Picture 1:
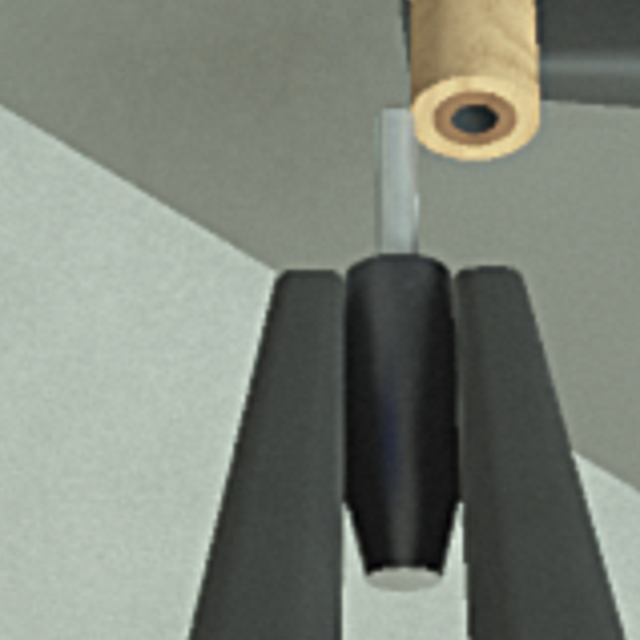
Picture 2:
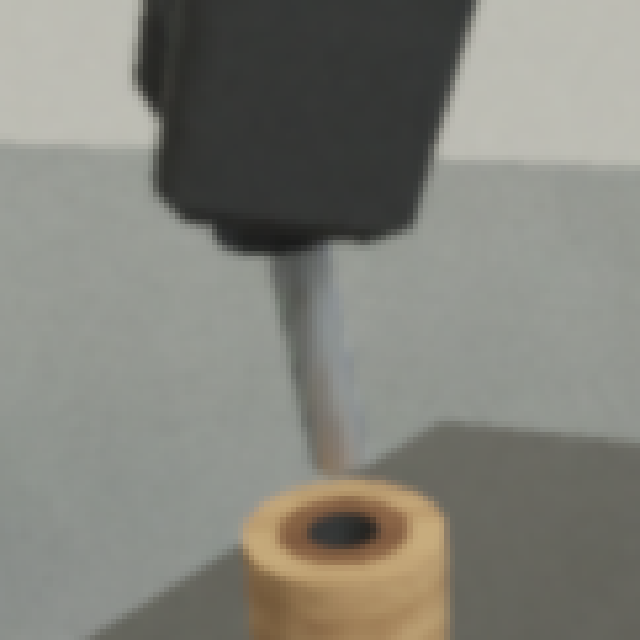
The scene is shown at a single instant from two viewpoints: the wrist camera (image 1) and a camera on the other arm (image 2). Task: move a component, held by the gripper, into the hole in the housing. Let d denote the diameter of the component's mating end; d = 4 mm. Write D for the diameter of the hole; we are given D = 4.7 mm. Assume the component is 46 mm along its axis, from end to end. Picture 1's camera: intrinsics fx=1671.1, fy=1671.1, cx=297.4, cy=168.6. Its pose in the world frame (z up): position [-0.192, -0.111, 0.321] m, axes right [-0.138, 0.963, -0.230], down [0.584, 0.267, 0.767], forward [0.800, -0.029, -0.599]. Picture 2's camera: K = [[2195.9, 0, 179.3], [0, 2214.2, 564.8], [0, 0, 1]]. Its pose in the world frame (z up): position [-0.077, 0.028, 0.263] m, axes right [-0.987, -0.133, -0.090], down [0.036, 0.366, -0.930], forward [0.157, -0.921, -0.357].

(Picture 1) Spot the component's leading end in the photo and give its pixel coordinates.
[395, 114]

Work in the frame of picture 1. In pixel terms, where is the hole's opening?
[474, 118]

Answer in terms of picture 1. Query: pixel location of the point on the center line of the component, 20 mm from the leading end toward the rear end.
[398, 297]

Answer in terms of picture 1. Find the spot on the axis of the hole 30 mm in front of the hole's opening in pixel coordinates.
[479, 382]

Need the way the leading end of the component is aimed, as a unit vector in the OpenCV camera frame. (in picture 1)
[0.01, -0.86, 0.51]

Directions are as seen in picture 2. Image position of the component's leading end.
[342, 465]

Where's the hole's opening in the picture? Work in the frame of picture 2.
[343, 530]

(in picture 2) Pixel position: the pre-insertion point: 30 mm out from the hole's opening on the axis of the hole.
[321, 63]

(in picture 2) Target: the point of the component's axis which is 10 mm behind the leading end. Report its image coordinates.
[315, 331]

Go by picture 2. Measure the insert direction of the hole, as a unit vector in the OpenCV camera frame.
[0.08, 0.85, 0.52]

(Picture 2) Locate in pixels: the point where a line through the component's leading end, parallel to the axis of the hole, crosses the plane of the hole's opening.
[342, 469]

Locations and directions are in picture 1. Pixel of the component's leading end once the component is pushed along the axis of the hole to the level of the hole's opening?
[395, 111]

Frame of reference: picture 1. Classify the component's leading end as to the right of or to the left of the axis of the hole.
Left

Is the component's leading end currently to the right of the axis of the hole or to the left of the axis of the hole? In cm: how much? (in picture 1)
0.78 cm left

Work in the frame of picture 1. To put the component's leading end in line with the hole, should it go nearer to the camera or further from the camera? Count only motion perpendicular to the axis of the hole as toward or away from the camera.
Further

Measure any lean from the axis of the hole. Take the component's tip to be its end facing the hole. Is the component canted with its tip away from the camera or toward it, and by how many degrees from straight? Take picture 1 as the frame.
Tip toward the camera, 8°

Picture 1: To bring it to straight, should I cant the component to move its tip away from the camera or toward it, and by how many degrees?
Tip away from the camera, 8°

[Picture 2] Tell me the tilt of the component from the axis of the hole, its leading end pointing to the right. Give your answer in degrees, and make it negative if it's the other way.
8
